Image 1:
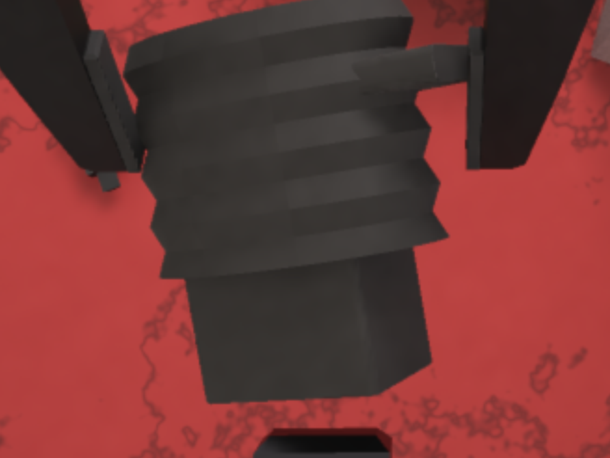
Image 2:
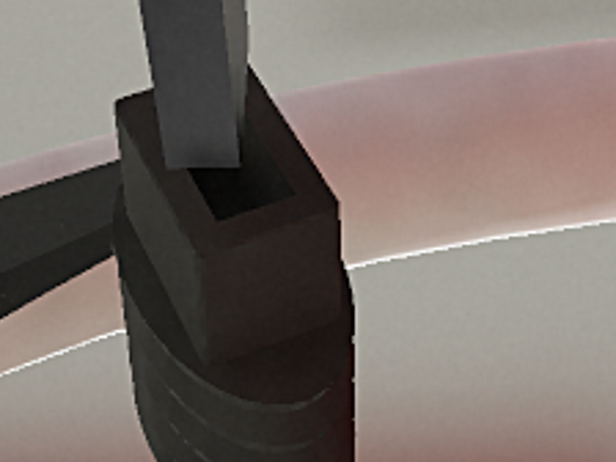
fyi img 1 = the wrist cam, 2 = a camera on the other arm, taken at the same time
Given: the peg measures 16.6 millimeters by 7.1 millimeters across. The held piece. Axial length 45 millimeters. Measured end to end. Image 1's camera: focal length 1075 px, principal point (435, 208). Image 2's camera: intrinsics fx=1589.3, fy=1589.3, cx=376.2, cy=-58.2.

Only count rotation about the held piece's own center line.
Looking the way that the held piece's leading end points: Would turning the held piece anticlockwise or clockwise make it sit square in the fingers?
Anticlockwise

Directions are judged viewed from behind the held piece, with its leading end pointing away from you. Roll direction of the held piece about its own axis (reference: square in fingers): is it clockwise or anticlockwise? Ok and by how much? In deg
26 deg clockwise

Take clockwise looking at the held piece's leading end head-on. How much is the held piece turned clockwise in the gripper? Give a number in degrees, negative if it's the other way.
-26
